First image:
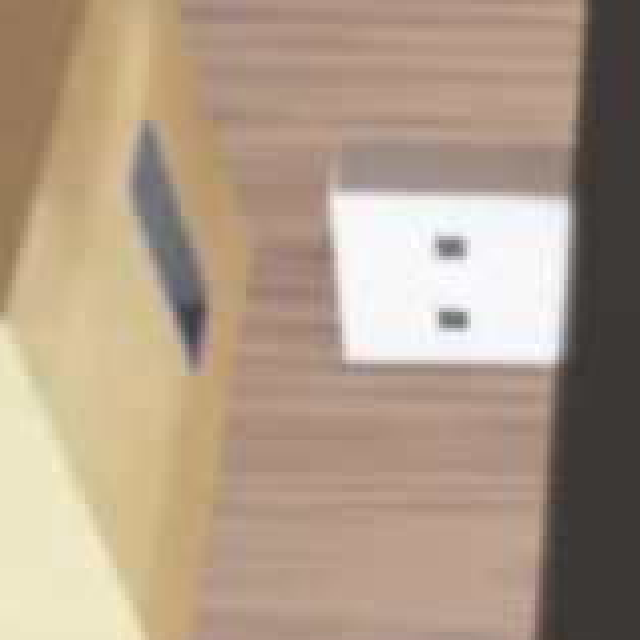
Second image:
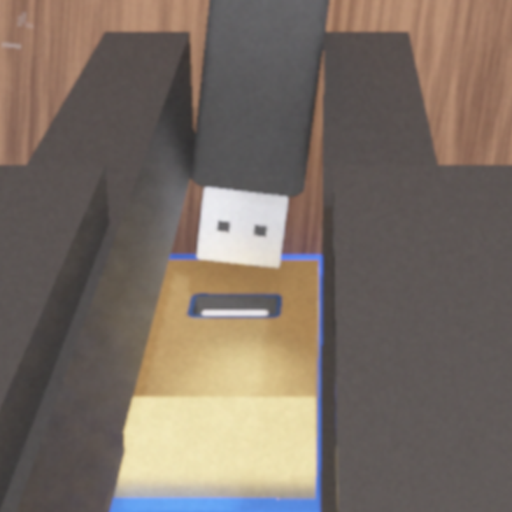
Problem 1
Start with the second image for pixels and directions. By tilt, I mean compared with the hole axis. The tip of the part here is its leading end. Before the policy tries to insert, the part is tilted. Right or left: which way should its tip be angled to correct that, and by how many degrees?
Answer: Right, 7 degrees
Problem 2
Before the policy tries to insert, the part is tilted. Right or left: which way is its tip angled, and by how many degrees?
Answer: Left, 7 degrees
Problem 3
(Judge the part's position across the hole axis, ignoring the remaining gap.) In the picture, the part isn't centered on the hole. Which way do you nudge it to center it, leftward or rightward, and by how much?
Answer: Leftward, 0.7 mm
